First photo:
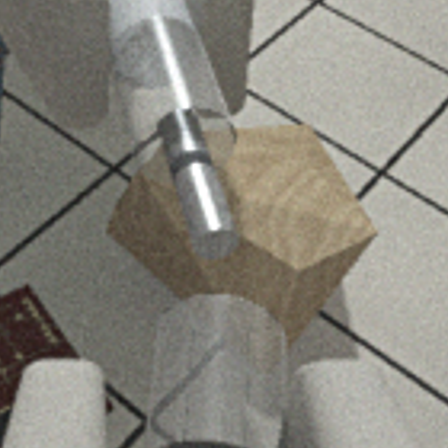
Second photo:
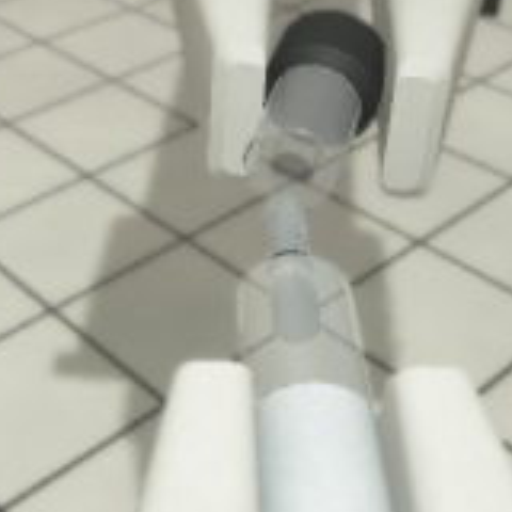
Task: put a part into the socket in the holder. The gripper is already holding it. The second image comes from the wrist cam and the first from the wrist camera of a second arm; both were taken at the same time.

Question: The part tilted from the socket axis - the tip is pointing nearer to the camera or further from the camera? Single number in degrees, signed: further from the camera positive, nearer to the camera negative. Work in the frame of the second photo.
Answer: 4
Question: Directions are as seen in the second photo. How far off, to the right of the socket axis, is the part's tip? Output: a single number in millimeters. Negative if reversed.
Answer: 0.6
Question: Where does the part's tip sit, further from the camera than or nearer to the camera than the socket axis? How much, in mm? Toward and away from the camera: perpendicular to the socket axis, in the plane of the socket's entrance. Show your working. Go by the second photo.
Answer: The second photo: tip at (282, 212), socket at (290, 170)
The first photo: tip at (216, 244), socket at (220, 332)
Let g be the gap along the axis, d the offset away from the second photo's camera, and s the offset to the right in the second photo
s ≈ 0.6 mm
In the second photo it looks 3.7 mm out along the axis: 0.59 g + 0.8 d = 3.7
In the first photo it looks 6.8 mm out along the axis: 0.78 g - 0.62 d - 0.08 s = 6.8
Solving: g = 7.9 mm, d = -1.2 mm
Answer: nearer, 1.2 mm
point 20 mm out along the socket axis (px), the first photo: (230, 151)
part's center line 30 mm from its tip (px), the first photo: (144, 20)
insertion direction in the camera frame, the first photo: [-0.18, 0.59, -0.79]
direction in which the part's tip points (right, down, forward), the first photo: [0.11, 0.61, -0.79]
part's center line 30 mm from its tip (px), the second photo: (319, 495)
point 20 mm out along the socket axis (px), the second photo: (239, 309)
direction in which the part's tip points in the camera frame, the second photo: [0.01, -0.50, 0.87]
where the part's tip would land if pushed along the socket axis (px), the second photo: (300, 163)
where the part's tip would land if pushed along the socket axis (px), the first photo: (211, 322)
